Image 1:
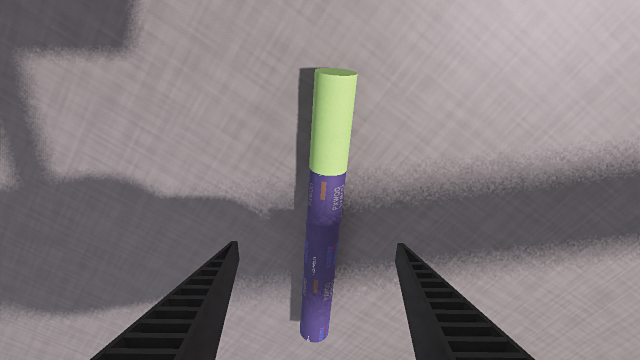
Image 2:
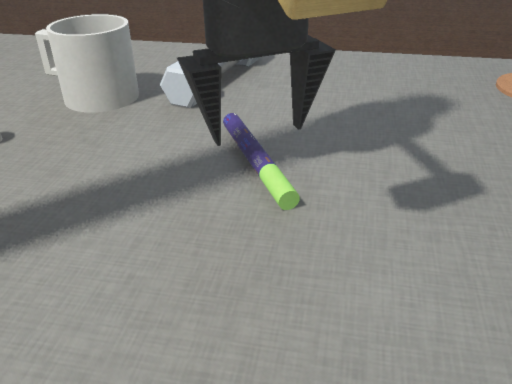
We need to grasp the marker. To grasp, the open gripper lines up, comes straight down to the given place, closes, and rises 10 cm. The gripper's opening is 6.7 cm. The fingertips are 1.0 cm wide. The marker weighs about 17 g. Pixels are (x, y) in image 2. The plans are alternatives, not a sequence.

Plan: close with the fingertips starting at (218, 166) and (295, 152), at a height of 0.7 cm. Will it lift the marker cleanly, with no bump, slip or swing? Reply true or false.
true

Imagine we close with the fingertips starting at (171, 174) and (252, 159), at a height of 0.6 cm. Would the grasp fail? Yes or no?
Yes

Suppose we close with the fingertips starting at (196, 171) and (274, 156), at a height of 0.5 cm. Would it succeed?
Yes.

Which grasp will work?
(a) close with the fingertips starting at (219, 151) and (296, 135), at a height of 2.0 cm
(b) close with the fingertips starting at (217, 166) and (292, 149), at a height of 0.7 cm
(b)

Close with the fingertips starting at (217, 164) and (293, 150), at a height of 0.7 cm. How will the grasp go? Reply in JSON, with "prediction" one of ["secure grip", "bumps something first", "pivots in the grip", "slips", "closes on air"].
{"prediction": "secure grip"}

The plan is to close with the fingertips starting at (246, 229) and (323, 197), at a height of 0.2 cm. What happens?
A finger catches its edge, and pushes it aside.
